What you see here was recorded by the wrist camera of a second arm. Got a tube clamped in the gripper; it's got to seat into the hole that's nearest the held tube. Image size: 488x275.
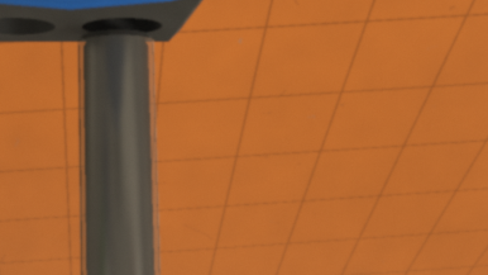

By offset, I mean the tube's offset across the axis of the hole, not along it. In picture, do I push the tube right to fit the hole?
Yes

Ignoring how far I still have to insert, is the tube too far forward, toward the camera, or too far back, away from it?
It's too far back.

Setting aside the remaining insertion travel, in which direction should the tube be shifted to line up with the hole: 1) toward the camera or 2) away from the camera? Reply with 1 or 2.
1

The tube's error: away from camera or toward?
Away from the camera.
